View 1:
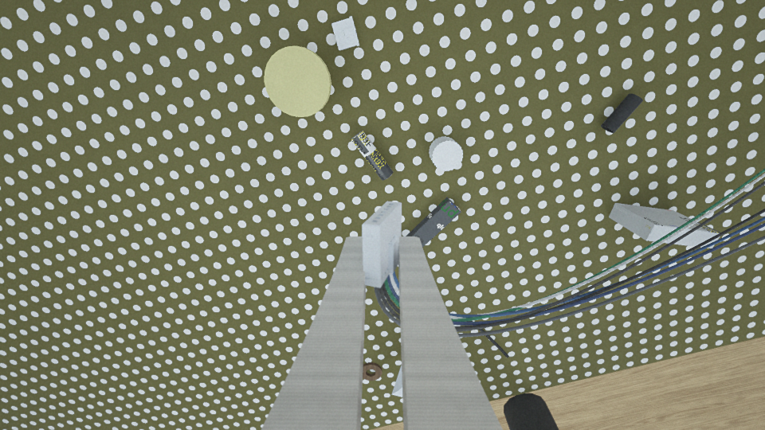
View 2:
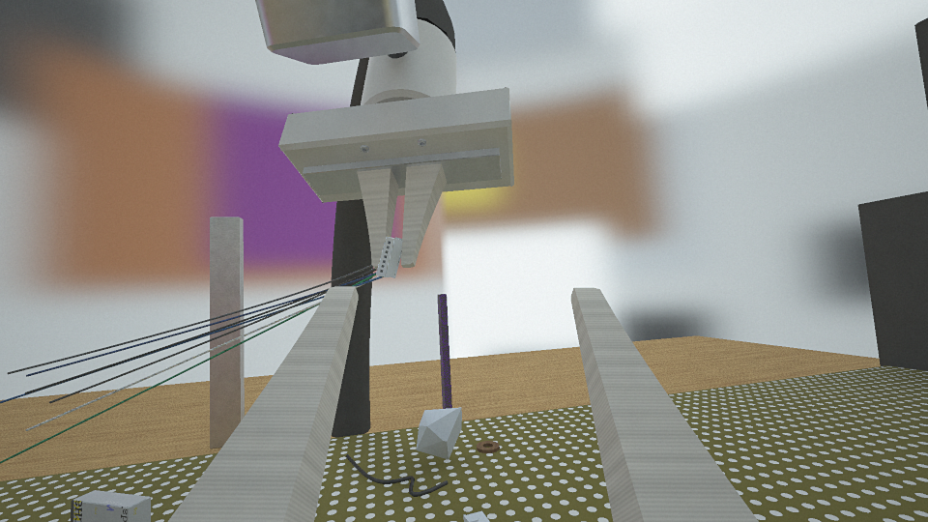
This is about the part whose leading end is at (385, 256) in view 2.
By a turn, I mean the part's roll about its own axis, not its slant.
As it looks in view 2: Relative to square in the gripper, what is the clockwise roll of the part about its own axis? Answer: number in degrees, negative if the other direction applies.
18.9

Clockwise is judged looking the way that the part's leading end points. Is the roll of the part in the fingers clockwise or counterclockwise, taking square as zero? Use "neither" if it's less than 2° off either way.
counterclockwise
